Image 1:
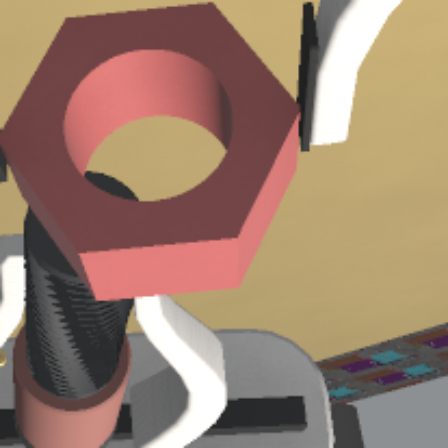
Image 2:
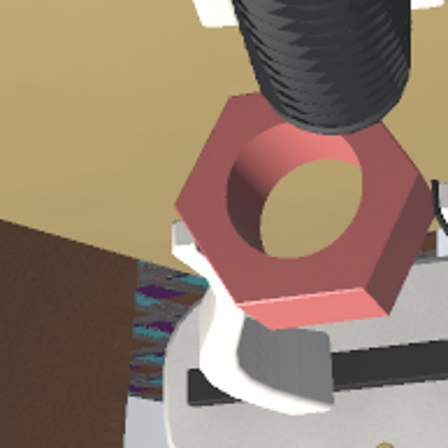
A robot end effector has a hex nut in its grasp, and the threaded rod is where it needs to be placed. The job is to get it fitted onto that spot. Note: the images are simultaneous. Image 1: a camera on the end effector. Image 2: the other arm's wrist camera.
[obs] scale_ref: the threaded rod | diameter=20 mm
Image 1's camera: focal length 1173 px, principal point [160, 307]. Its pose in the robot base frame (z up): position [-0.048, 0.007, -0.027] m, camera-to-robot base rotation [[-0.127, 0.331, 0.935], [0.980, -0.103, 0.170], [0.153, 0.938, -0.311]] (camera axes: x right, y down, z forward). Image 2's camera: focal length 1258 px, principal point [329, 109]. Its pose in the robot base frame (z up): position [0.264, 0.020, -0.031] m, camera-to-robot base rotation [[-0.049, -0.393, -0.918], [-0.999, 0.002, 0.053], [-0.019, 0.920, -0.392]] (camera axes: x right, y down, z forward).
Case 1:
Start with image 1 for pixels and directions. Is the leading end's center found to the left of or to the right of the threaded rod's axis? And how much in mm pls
right, 9.3 mm
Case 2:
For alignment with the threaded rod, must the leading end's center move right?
no
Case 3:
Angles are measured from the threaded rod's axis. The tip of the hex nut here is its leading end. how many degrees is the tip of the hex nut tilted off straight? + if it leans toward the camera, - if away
-2°
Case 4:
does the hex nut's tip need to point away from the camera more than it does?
no
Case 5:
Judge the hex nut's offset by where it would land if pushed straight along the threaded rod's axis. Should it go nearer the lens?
No
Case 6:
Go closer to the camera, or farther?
Farther.
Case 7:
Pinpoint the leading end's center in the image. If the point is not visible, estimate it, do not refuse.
[158, 183]
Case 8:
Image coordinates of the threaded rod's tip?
[86, 224]
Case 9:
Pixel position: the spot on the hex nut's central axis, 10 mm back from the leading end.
[152, 149]
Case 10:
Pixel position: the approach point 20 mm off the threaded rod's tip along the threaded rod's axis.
[93, 166]
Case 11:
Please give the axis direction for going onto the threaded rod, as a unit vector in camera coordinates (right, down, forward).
[-0.10, 0.34, 0.93]
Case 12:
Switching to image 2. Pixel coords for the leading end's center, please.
[293, 188]
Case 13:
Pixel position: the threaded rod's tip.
[333, 65]
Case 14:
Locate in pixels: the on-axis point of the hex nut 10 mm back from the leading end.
[311, 208]
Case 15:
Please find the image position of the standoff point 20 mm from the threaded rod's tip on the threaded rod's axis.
[343, 124]
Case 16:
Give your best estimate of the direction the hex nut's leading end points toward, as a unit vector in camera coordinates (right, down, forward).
[-0.25, -0.36, -0.90]
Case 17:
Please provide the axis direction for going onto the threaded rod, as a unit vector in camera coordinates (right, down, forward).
[-0.07, -0.38, -0.92]
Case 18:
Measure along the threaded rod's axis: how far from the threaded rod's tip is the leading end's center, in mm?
27.1 mm
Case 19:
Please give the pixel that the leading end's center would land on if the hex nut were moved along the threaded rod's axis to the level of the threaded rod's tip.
[271, 118]
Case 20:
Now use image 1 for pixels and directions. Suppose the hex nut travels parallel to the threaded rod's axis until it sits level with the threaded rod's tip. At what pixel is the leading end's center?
[141, 260]
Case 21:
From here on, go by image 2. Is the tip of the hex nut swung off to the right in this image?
No.
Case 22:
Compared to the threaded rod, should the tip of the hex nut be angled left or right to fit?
Right.
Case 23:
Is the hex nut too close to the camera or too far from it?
Too close
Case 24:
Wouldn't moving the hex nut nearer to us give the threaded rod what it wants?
No
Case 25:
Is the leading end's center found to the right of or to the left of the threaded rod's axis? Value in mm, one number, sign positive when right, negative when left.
-9.0
